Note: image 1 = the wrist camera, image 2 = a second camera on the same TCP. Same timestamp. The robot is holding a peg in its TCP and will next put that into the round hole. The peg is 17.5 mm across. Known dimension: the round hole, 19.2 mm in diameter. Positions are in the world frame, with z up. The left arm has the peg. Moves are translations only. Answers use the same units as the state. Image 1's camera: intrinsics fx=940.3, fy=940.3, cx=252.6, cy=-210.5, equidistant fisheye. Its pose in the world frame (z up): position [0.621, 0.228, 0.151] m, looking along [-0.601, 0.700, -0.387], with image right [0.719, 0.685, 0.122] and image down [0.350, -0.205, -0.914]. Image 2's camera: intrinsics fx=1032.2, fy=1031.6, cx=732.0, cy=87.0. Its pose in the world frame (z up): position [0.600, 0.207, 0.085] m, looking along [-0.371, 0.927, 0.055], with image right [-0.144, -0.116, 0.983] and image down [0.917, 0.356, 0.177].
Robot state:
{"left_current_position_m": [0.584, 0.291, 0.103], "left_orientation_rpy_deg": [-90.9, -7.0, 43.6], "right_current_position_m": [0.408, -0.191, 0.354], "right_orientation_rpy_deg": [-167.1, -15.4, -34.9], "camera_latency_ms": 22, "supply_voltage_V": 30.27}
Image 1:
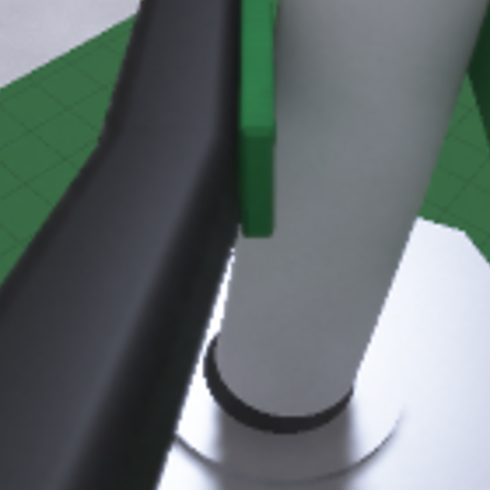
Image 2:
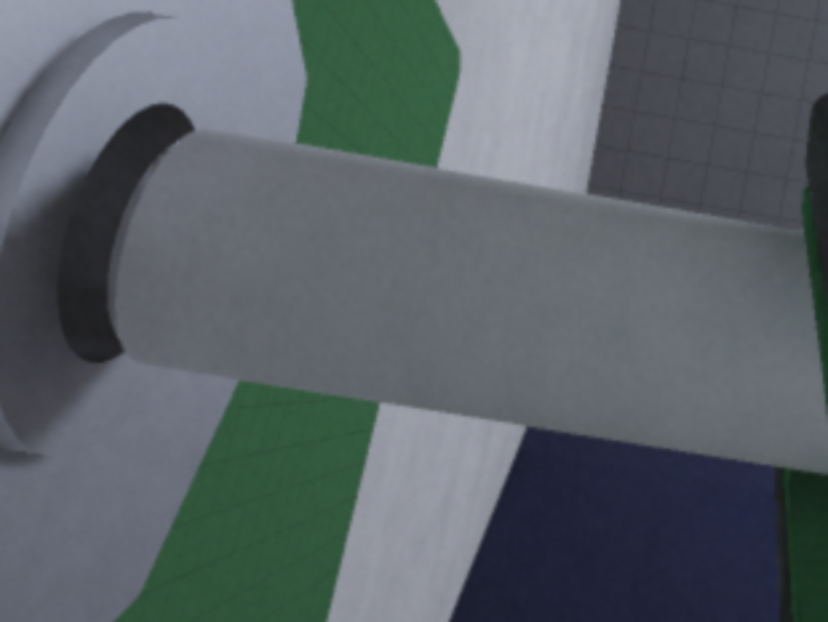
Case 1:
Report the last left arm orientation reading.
[-90.9, -7.0, 43.6]

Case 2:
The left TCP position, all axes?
[0.584, 0.291, 0.103]

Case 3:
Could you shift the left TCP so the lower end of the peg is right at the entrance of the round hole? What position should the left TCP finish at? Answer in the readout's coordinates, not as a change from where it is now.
[0.584, 0.291, 0.101]
